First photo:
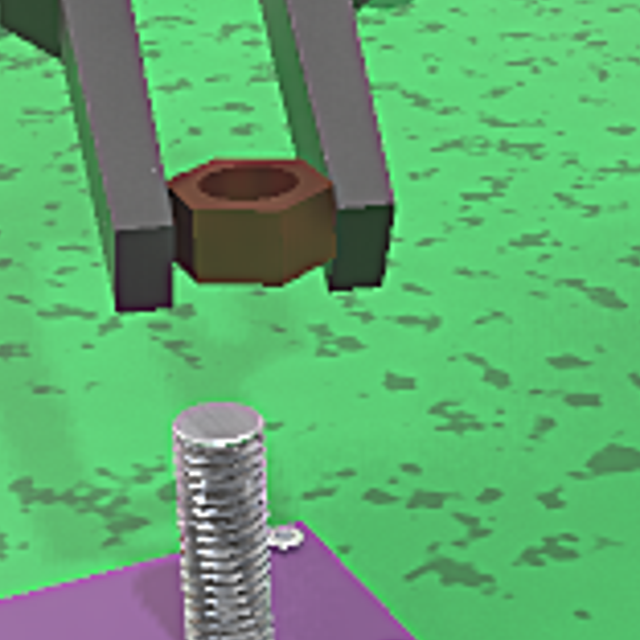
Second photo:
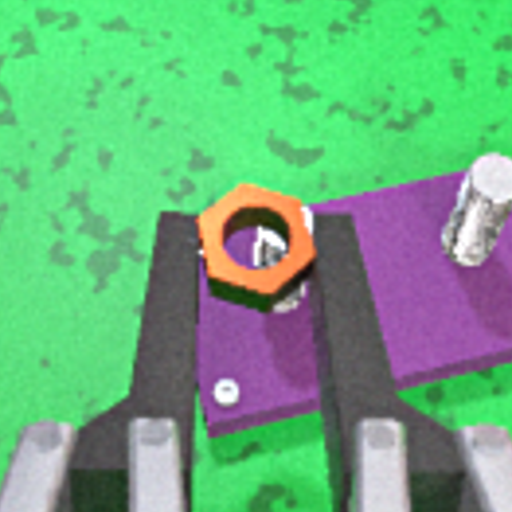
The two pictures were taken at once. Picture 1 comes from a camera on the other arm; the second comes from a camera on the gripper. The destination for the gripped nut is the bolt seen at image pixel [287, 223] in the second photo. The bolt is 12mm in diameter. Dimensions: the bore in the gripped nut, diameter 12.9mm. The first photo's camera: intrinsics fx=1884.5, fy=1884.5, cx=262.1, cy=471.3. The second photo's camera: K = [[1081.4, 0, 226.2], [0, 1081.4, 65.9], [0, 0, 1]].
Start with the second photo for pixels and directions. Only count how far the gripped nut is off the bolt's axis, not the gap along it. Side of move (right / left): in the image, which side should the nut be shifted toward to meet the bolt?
Right
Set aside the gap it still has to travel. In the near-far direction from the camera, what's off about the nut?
It's too near the camera.
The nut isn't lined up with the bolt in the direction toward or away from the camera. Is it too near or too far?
Too near
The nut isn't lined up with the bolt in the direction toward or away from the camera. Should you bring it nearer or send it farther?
Farther
